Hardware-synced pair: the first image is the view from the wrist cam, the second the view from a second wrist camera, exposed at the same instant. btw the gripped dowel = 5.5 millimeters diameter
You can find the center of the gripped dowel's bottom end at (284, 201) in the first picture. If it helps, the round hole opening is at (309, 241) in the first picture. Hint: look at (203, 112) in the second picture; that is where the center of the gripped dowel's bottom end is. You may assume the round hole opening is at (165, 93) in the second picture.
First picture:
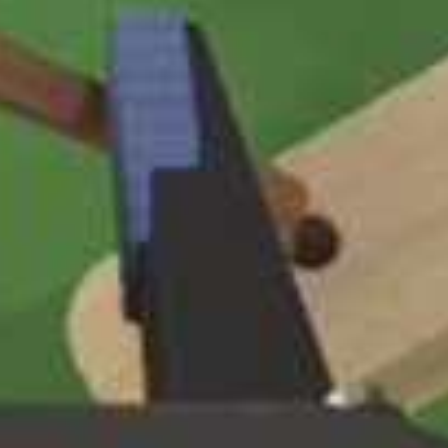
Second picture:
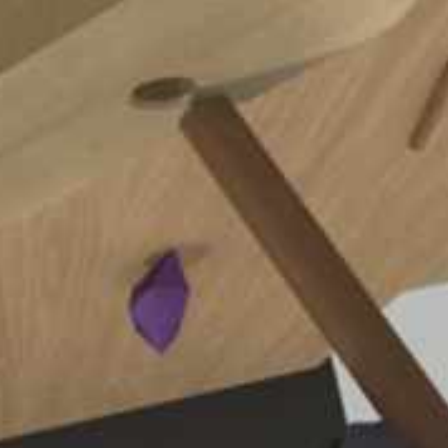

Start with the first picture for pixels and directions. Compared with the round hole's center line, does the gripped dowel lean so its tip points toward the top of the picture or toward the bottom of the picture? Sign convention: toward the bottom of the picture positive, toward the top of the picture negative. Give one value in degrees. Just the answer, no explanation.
1
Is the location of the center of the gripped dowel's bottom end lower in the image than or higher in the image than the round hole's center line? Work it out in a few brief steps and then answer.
Tip at (284, 201), round hole at (309, 241)
Gap along the axis ≈ 1.1 mm
Pushed straight in, it lands at (285, 203)
Its miss has a component of 39.1 px toward the top of the picture
Scale that way ≈ 9.76 px/mm
Offset = 39.1 / 9.76 = 4.0 mm
Answer: higher
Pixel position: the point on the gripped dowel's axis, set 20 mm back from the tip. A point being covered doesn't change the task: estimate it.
(186, 156)
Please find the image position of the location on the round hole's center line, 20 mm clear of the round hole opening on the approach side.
(290, 196)
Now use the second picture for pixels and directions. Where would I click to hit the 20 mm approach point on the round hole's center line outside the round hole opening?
(208, 299)
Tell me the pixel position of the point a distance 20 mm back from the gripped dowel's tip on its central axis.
(320, 277)
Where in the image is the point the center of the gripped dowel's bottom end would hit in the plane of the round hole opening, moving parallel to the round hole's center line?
(201, 102)
